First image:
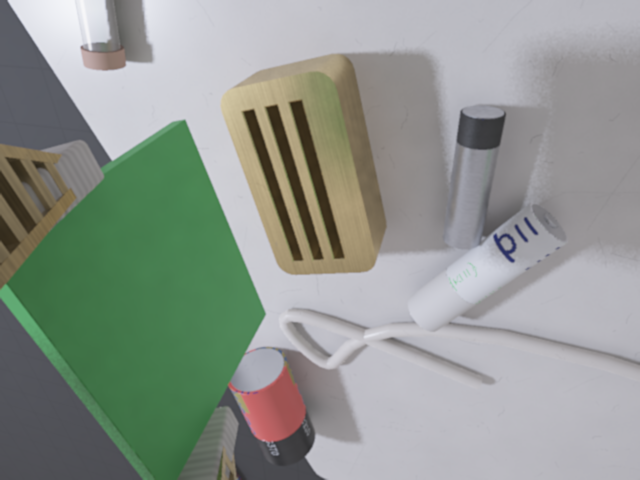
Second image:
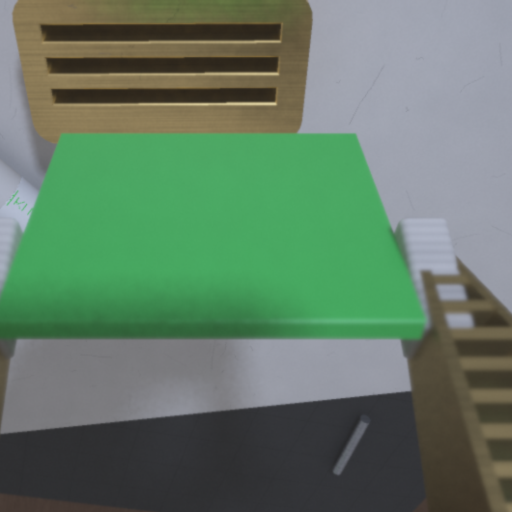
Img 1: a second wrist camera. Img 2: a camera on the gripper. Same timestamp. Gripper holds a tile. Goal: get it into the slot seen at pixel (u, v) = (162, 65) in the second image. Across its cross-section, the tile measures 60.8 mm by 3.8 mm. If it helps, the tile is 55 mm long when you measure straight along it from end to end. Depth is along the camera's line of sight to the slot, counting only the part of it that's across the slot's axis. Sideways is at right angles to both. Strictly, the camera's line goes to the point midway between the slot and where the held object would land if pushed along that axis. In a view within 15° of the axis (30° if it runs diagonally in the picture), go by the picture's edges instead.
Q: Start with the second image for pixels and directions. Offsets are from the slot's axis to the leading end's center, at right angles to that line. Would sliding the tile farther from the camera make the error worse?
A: No
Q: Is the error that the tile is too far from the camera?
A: No
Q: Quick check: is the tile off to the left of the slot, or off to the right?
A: It's off to the right.
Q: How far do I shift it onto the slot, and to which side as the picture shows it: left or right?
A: 11.4 mm to the left
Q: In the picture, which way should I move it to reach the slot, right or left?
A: left
